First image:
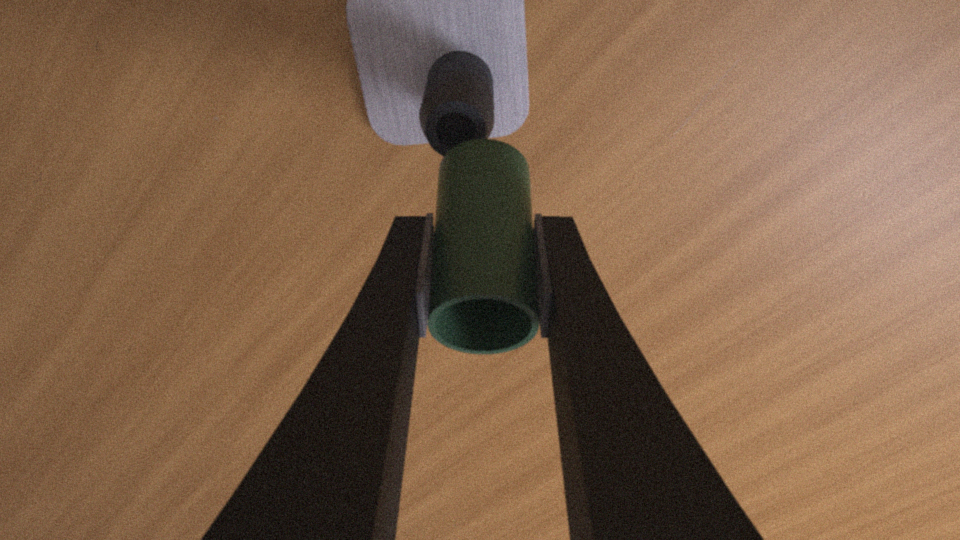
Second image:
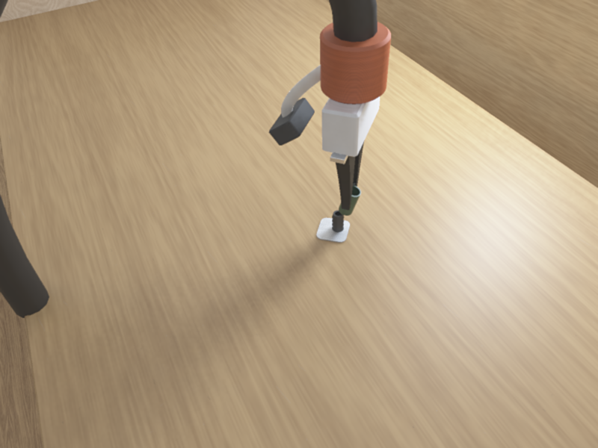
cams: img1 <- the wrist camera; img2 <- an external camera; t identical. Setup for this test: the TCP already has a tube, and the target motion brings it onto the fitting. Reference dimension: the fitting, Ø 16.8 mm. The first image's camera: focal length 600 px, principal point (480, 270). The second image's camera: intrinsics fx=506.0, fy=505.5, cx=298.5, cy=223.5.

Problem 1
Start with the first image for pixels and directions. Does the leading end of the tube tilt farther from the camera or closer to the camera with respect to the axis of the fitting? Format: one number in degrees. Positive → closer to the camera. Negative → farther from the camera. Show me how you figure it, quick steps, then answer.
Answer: Leading end at (484, 173)
30 mm back along its center line: (483, 284)
If it were straight, that would be at (483, 252)
The difference has a component of 36.2 px farther from the camera
At about 4.44 px/mm, that's 36.2 / 4.44 = 8.2 mm
Its back end leans asin(8.2 / 30) = 16° that way, so its leading end points closer to the camera
Answer: +16

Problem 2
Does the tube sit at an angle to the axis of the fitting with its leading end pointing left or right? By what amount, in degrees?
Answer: left, 1°

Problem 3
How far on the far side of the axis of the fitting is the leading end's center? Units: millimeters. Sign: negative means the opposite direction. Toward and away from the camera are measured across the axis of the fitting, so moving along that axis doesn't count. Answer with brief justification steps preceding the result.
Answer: The first image: leading end at (484, 173), fitting at (455, 130)
The second image: leading end at (345, 210), fitting at (338, 213)
Let g be the gap along the axis, d the offset away from the first image's camera, and s the offset to the right in the first image
s ≈ 6.5 mm
In the first image it looks 8.3 mm out along the axis: 0.4 g + 0.92 d - 0.06 s = 8.3
In the second image it looks 4.5 mm out along the axis: 0.72 g - 0.24 d + 0.66 s = 4.5
Solving: g = 3.0 mm, d = 8.1 mm
Answer: +8.1
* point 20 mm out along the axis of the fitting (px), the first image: (451, 174)
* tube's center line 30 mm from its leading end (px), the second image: (351, 195)
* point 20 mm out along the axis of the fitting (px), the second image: (338, 202)
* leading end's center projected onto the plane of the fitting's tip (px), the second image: (345, 211)
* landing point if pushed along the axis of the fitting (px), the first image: (484, 167)

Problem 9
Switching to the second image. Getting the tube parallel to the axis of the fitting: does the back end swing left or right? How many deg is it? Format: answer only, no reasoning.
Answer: left, 15°

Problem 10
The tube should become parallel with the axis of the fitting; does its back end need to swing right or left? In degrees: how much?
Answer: left, 15°
